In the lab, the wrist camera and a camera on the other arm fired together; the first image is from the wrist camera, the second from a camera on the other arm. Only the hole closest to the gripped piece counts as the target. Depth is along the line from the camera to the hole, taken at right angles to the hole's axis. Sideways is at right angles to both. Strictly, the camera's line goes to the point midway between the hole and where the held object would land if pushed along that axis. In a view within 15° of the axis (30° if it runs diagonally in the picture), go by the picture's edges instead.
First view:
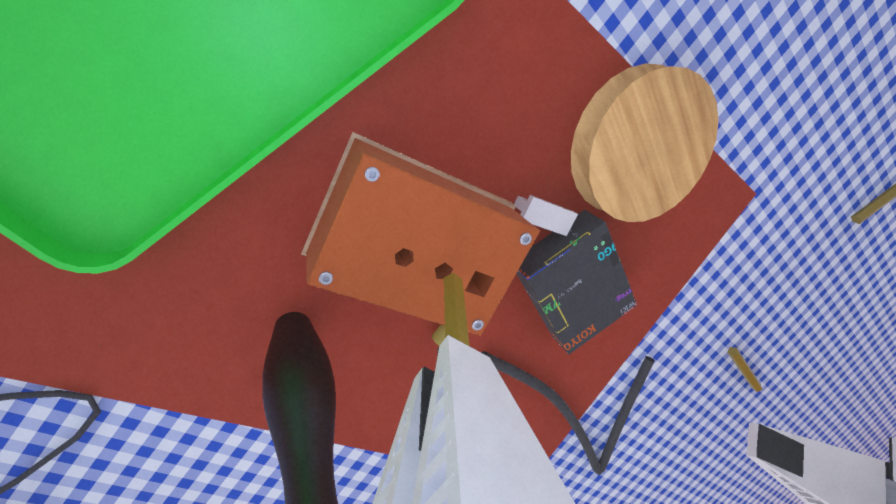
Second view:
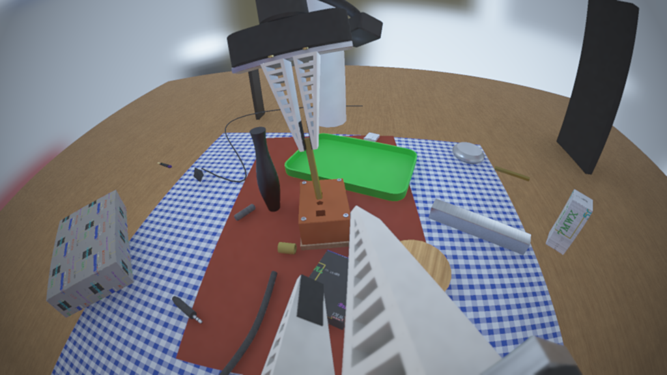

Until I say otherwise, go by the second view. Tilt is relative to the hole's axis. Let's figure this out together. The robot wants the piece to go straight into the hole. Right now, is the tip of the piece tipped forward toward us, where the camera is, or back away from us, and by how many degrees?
Forward toward us, 13 degrees.

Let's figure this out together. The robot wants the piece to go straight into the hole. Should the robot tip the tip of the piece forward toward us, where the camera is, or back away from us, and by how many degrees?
Back away from us, 13 degrees.

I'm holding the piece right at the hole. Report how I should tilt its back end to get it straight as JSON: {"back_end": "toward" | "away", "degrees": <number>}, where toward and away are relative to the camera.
{"back_end": "toward", "degrees": 13}

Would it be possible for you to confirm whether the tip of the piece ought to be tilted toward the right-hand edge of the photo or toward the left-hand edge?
It ought to be tilted toward the left-hand edge.

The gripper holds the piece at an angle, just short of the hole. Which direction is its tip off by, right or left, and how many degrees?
Right, 6 degrees

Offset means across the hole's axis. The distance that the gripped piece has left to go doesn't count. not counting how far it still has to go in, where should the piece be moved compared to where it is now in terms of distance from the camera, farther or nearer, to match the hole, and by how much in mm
farther, 1.9 mm
